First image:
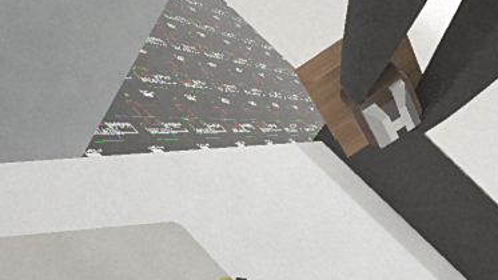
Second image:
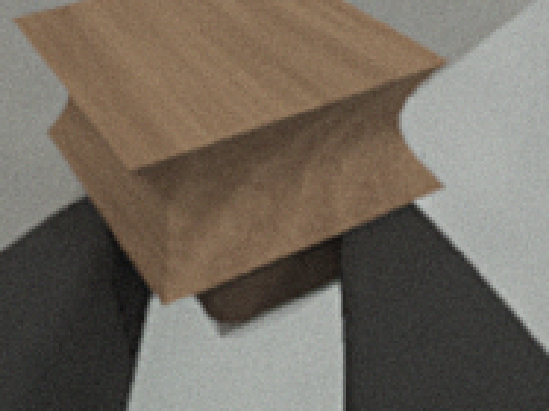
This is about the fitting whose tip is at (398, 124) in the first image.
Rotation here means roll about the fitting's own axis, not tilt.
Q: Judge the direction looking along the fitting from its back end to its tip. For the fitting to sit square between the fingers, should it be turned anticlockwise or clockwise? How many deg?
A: Clockwise, 31 deg
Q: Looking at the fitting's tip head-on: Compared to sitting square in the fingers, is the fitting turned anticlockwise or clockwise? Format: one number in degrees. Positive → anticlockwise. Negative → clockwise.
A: -31
